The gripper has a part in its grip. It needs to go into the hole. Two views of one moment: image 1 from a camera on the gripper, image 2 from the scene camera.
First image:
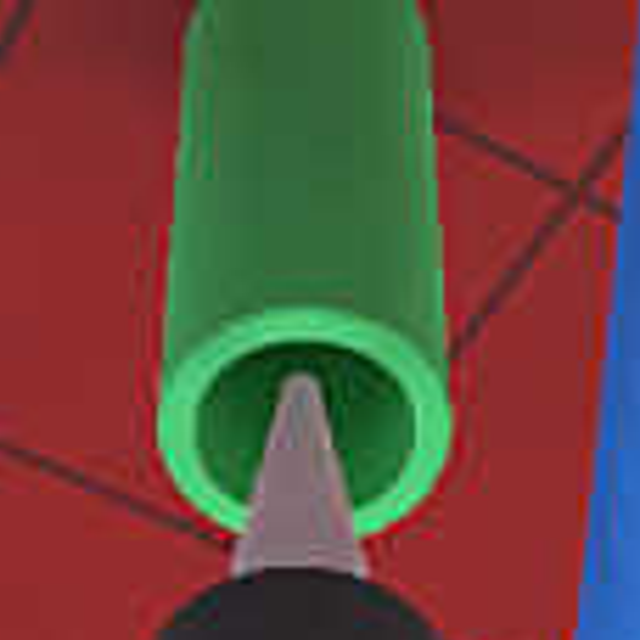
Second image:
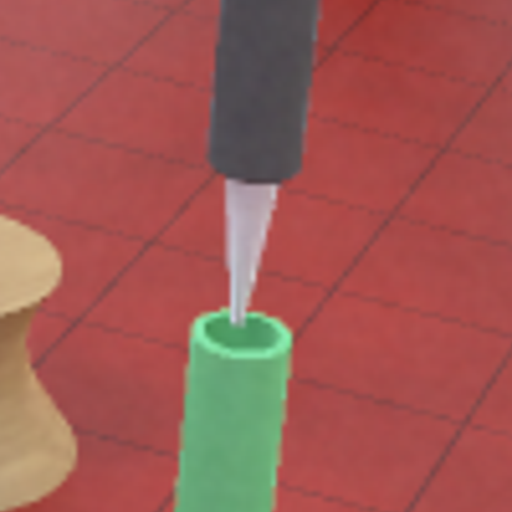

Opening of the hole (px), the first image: [304, 432]
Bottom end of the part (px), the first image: [300, 387]
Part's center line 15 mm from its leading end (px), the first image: [299, 517]
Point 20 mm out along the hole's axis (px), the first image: [303, 611]
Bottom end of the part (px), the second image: [237, 322]
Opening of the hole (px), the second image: [242, 332]
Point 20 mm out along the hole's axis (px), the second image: [252, 233]
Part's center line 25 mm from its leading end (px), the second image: [250, 198]
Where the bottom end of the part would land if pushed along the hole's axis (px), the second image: [237, 323]
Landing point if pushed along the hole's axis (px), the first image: [300, 386]
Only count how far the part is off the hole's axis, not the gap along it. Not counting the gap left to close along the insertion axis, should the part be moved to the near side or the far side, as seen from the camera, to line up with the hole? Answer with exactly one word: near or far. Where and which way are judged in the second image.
near
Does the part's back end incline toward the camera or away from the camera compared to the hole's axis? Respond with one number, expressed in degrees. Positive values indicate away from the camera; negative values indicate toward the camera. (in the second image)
0
